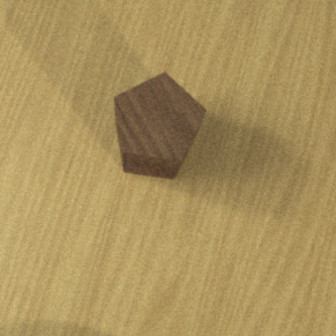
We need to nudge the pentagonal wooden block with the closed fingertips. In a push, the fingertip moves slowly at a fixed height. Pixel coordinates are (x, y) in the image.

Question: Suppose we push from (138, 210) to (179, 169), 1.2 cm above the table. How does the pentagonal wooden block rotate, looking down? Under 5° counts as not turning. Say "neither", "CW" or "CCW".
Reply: CCW
